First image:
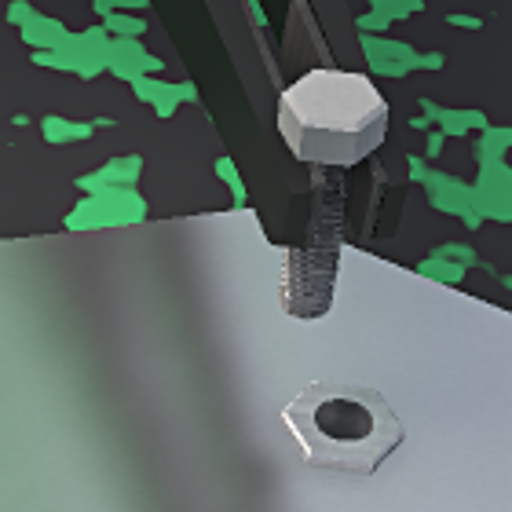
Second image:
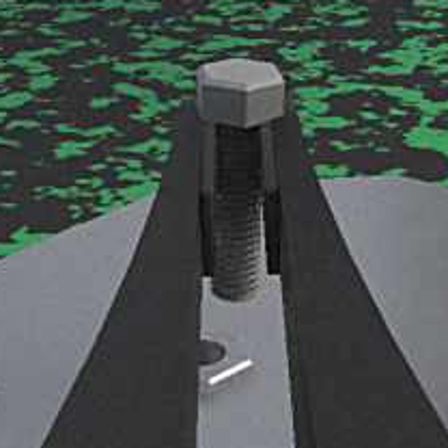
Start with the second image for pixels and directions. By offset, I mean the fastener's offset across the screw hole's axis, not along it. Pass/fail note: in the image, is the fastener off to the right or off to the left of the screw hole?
Off to the right

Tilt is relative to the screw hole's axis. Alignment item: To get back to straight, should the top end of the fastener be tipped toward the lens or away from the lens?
The top end should be tipped 2° away from the lens.

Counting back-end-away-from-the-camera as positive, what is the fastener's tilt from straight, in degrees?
-2 degrees

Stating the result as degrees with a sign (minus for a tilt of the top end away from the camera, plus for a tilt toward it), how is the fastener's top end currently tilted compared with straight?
+2°

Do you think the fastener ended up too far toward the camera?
Yes

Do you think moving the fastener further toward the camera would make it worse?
Yes

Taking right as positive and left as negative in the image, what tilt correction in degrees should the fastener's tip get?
3°

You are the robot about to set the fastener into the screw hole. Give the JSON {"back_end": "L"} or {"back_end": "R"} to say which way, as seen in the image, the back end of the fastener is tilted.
{"back_end": "R"}
